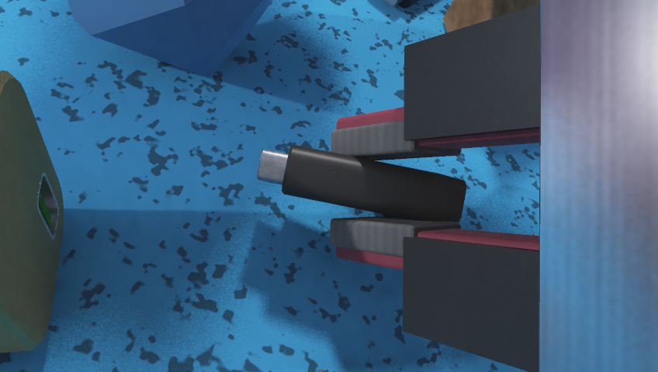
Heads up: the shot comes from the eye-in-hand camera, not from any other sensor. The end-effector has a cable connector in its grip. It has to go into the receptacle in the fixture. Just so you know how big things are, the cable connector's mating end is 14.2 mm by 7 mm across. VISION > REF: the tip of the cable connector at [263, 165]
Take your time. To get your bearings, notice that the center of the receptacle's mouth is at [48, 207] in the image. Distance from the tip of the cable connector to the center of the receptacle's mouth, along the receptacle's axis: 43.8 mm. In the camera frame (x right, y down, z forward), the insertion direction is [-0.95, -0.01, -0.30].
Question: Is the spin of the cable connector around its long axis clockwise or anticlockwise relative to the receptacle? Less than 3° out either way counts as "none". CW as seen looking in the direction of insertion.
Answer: anticlockwise

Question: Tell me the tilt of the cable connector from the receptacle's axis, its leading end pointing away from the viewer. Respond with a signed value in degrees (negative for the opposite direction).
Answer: 17

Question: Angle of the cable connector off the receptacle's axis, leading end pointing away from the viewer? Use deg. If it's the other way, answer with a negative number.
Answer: 17

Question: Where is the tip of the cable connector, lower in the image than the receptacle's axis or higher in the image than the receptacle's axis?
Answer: higher

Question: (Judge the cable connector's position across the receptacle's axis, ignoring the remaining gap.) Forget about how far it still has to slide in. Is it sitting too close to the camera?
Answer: No

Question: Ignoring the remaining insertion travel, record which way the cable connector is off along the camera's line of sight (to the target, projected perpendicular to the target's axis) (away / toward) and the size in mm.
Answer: Away, 5.4 mm

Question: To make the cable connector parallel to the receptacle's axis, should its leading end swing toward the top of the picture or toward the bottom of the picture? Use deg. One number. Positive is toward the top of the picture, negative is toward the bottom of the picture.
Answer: -11

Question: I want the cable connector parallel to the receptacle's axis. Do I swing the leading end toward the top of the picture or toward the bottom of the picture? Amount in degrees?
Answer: 11° down

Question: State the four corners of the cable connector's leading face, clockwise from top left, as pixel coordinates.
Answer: [262, 148], [269, 154], [263, 181], [255, 178]

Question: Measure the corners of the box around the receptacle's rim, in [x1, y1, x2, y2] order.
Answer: [37, 172, 58, 239]

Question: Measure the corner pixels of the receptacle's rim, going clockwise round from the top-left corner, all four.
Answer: [43, 172], [58, 208], [53, 239], [37, 205]

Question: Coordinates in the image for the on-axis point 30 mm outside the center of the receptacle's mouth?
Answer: [204, 206]

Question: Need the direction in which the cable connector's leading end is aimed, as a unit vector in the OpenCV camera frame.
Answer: [-0.98, -0.19, 0.00]

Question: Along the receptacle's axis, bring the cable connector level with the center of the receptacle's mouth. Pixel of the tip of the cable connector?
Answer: [55, 161]

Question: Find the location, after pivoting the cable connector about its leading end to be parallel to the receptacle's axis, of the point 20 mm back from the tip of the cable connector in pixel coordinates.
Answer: [342, 167]
